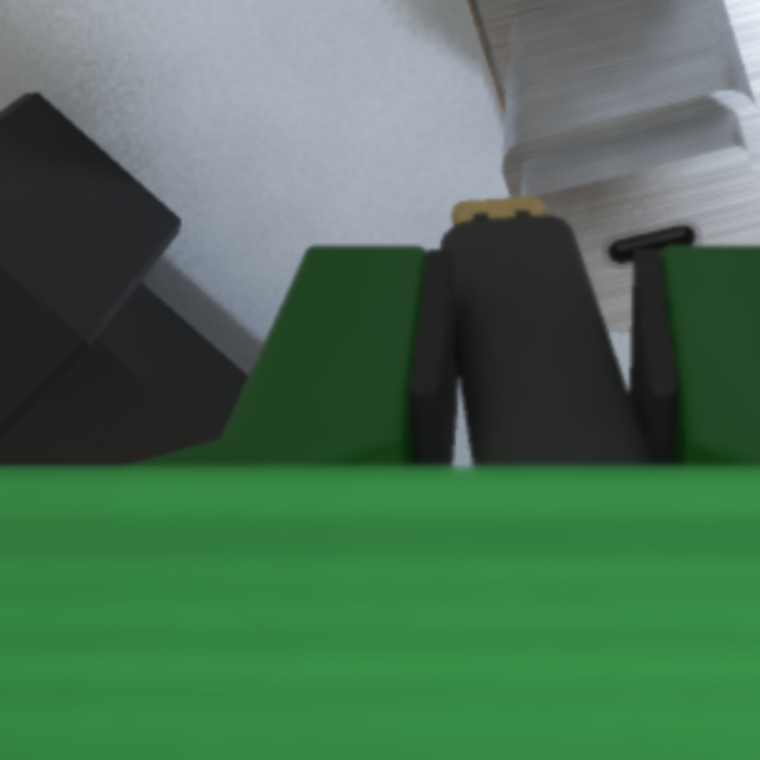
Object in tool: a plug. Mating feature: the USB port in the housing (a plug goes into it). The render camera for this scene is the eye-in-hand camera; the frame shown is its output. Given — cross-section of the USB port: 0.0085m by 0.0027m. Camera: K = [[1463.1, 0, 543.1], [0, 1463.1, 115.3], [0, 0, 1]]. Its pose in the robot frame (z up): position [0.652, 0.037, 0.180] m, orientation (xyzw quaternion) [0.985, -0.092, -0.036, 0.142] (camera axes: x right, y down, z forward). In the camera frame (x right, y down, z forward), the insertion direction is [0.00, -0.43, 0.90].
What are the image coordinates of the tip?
(497, 210)
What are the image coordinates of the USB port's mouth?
(651, 244)
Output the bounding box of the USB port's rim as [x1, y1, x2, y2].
[608, 225, 695, 263]
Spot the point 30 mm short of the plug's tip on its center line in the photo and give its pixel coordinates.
(546, 404)
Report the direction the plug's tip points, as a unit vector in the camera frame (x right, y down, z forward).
[-0.14, -0.39, 0.91]
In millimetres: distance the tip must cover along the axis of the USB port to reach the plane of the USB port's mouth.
7 mm
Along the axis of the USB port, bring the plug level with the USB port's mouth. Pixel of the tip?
(499, 172)
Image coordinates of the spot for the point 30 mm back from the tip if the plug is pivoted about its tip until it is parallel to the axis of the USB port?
(485, 420)
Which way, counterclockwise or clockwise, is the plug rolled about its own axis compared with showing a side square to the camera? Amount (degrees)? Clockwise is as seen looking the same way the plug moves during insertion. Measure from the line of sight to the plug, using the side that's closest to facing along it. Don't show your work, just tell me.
Clockwise, 12°
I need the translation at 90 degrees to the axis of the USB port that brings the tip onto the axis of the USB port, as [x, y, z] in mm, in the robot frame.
[12.6, -10.2, -1.8]
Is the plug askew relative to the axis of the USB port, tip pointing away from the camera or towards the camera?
Away
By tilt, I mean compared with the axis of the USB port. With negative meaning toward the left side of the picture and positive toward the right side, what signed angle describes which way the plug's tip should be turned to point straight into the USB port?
+8°
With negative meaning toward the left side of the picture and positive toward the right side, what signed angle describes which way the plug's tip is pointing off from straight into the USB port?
-8°
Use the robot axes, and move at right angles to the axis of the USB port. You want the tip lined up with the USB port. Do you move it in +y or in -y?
-y
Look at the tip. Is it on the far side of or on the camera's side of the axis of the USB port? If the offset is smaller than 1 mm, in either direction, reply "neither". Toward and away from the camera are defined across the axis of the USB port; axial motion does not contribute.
Camera's side
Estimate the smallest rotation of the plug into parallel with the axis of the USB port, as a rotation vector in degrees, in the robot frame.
[0, -8, -1]
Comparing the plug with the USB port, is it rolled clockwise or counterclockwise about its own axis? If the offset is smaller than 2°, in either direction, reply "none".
Clockwise
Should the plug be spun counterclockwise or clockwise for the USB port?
Counterclockwise
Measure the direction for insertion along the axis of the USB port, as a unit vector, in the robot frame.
[-0.01, 0.16, -0.99]
